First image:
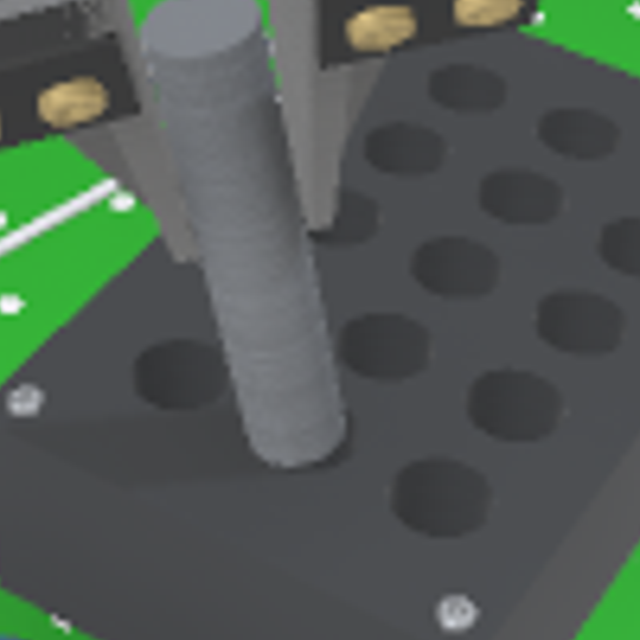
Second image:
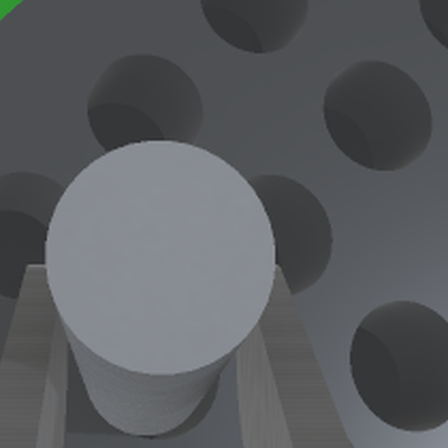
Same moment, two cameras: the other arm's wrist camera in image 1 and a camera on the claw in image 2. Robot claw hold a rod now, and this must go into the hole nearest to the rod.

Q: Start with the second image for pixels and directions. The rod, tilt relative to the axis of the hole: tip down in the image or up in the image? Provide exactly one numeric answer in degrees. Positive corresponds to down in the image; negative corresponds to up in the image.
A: 0

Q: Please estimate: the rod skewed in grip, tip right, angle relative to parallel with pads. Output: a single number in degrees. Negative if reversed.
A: 0

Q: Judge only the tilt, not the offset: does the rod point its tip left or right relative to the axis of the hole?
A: right

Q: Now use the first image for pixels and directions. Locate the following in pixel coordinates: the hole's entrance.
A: [307, 433]

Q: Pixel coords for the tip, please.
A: [296, 428]

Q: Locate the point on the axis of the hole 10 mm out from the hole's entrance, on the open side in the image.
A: [309, 380]

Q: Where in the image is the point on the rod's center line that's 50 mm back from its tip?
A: [229, 143]

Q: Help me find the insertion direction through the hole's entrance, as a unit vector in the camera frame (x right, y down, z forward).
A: [-0.03, 0.56, 0.83]

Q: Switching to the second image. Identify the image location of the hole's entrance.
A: [156, 369]

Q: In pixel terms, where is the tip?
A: [145, 369]

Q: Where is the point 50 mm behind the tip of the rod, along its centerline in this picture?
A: [154, 299]

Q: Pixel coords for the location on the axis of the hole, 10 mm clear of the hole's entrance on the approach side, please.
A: [176, 360]

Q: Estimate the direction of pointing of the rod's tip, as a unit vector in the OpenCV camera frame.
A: [0.00, 0.42, 0.91]

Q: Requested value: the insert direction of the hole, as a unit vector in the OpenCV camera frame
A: [-0.18, 0.42, 0.89]

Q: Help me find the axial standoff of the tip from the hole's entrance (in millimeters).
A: 1.3 mm

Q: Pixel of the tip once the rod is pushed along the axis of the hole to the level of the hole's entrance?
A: [142, 371]

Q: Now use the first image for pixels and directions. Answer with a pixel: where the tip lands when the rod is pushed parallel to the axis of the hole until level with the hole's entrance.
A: [296, 435]
